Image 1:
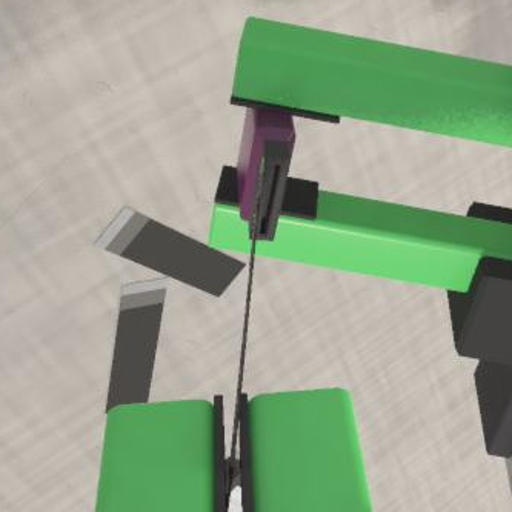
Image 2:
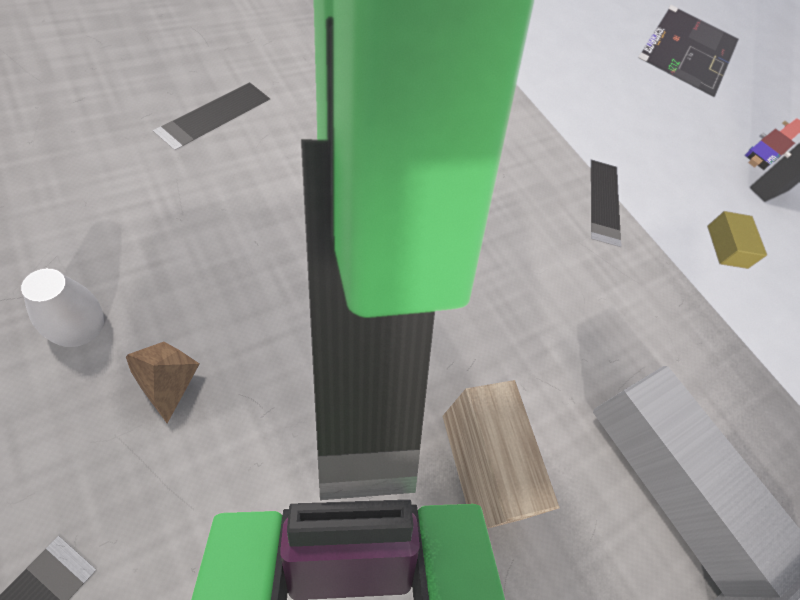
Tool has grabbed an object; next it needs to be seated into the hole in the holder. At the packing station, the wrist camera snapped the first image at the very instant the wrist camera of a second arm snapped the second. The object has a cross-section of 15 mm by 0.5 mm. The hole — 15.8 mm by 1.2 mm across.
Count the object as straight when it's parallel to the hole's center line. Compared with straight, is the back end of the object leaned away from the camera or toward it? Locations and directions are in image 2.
Away from the camera

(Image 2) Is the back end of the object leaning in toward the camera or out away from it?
away

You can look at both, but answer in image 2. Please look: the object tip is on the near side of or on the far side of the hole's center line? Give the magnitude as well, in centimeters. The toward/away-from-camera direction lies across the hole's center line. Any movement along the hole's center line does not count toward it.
far side, 0.2 cm

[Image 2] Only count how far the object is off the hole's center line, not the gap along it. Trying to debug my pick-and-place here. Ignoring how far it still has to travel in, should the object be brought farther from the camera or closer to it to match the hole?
Closer

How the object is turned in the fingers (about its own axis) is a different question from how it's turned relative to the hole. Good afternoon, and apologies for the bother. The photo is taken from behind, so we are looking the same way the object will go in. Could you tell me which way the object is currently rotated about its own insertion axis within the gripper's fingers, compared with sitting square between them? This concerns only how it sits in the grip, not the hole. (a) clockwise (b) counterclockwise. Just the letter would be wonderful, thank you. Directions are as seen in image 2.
a

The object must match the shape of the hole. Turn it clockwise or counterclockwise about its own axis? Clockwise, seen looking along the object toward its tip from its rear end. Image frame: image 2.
clockwise

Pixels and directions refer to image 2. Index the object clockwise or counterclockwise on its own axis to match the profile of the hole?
clockwise
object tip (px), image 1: (258, 192)
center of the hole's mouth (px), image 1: (269, 201)
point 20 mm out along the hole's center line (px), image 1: (278, 286)
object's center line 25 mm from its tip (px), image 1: (247, 302)
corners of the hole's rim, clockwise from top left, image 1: (273, 165), (280, 166), (266, 235), (259, 234)
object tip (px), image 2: (368, 495)
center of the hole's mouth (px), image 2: (350, 514)
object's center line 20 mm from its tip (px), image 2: (370, 402)
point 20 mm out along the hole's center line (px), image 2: (351, 436)
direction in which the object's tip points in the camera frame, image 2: [-0.05, 0.84, 0.54]
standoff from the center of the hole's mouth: 0.1 cm
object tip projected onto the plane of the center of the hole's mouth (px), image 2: (368, 498)
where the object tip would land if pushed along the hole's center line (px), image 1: (258, 188)

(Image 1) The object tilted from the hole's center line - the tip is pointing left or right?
right

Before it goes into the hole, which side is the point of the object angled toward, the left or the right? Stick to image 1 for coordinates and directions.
It's angled toward the right.

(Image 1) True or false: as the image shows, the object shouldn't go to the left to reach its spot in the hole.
True

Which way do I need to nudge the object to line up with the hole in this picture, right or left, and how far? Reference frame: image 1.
Right, 2 mm
